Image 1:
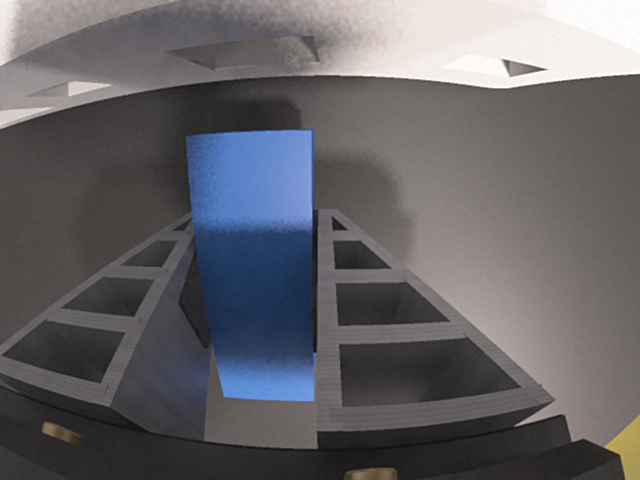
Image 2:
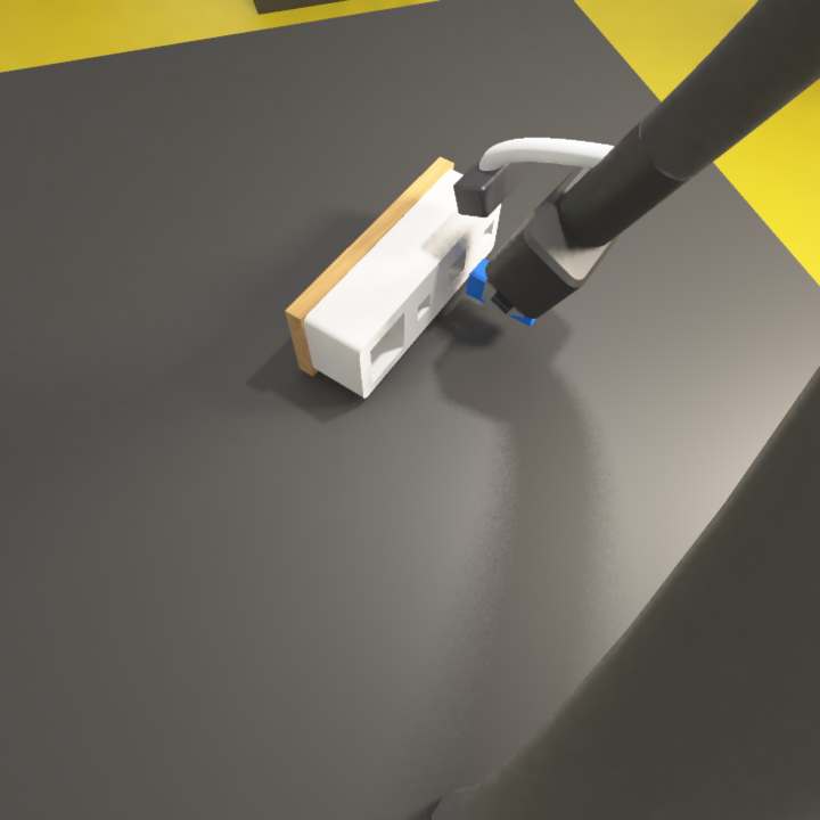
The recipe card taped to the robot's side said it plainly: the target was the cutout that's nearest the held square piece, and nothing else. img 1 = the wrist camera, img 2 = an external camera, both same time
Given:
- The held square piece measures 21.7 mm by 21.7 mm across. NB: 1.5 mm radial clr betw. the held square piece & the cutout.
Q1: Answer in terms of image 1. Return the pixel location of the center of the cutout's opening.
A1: (252, 55)
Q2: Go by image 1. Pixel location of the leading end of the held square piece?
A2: (257, 130)
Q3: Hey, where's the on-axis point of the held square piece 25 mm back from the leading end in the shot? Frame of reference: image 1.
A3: (263, 249)
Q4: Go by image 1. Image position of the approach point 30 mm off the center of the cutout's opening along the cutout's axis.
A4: (256, 202)
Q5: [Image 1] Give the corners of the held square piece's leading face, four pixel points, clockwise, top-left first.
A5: (186, 136), (221, 132), (313, 129), (311, 130)
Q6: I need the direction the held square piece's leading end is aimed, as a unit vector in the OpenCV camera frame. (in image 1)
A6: [0.00, -0.94, -0.33]
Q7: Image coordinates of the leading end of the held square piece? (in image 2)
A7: (474, 276)
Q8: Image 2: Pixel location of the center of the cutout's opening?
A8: (457, 268)
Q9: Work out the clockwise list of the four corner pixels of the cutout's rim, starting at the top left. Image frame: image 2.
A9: (466, 248), (464, 269), (448, 288), (450, 267)
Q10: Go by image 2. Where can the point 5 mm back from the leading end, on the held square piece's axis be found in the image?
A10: (479, 278)
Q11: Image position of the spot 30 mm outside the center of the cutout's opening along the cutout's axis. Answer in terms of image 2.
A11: (489, 284)
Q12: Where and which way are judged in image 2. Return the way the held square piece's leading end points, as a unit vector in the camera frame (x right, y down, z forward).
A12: [-0.83, -0.49, 0.28]
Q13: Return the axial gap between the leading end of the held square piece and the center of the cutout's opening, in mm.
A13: 15
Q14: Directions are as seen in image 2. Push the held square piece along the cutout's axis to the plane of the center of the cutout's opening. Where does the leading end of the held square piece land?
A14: (457, 267)
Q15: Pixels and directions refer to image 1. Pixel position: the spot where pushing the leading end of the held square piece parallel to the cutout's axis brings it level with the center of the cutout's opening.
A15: (257, 55)
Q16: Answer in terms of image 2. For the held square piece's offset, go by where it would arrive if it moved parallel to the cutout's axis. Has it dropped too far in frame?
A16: No
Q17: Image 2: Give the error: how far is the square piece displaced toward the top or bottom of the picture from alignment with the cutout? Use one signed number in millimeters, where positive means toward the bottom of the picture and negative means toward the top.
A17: -1 mm
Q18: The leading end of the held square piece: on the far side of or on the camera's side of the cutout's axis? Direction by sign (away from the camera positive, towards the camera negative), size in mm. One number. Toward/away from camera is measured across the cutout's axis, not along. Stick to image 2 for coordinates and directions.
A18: 1
